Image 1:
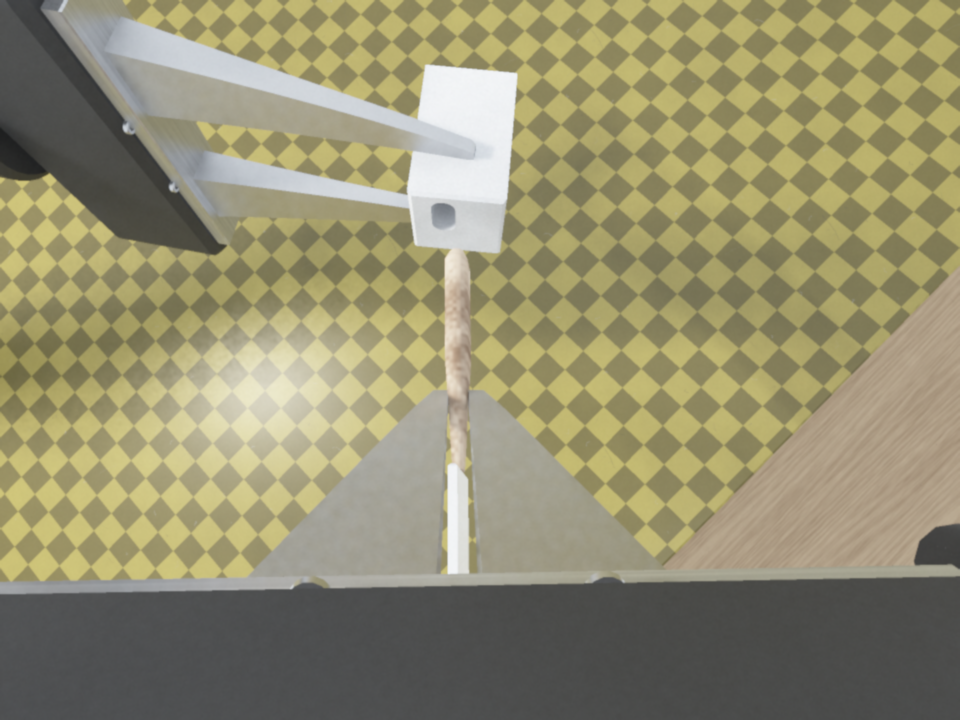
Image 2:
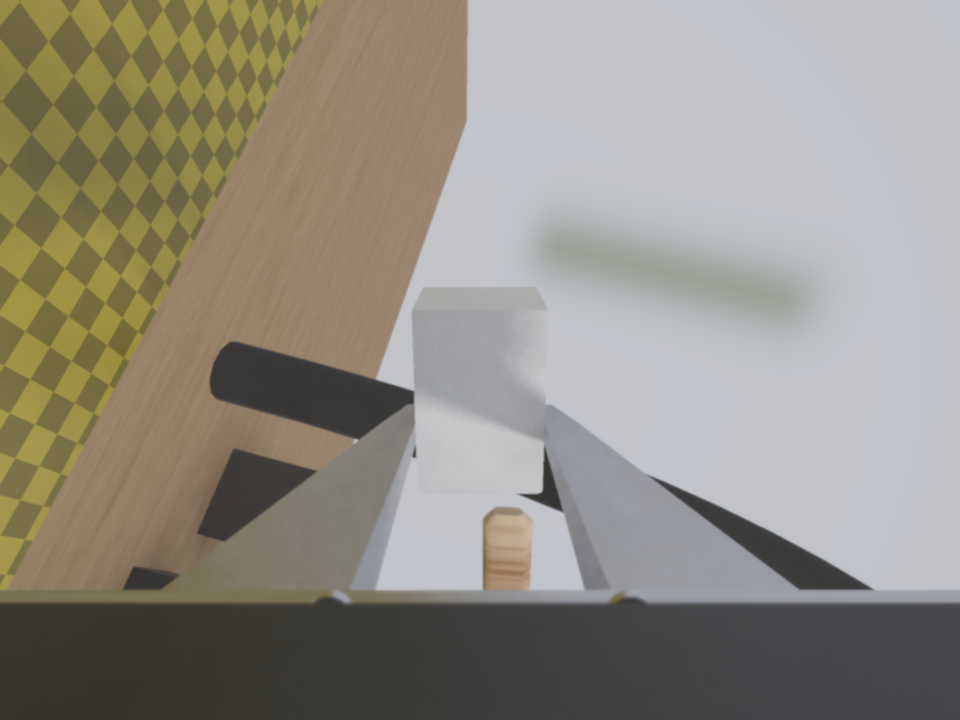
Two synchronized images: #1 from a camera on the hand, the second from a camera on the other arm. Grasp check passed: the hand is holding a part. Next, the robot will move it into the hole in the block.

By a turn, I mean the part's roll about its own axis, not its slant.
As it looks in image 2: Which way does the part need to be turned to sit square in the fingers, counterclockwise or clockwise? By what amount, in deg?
6° counterclockwise
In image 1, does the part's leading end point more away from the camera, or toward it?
away
